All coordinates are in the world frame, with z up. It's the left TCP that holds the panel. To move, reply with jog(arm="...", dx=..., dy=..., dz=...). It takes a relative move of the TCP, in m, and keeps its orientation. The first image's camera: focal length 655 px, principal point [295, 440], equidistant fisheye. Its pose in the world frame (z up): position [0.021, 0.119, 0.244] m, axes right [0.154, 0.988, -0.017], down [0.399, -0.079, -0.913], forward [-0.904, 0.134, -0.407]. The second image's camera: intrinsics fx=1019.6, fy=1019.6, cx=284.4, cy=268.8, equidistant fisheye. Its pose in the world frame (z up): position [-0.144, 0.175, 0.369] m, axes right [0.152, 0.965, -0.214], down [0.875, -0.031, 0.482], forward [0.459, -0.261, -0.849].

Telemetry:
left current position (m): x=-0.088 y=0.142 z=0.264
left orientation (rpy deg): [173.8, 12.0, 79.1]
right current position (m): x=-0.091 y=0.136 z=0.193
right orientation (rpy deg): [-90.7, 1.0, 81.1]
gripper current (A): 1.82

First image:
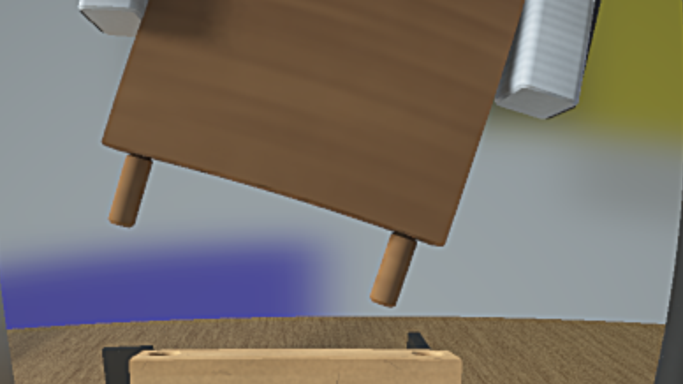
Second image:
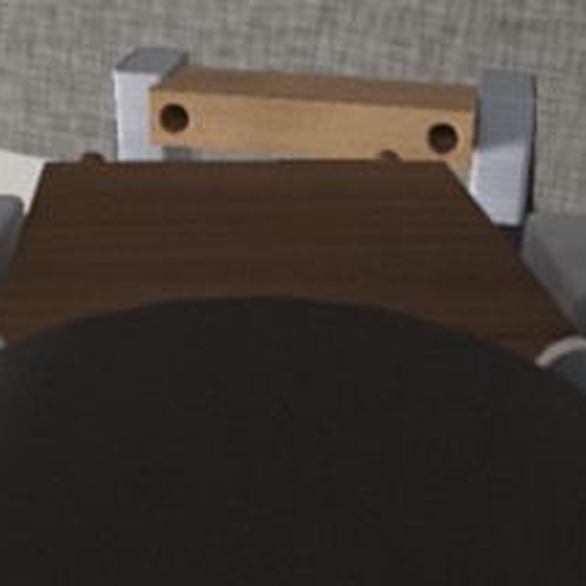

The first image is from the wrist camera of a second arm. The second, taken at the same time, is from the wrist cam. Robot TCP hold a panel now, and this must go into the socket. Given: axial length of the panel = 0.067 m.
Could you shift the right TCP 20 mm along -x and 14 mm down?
jog(arm="right", dx=-0.020, dy=0.000, dz=-0.014)
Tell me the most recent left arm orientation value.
[173.8, 12.0, 79.1]
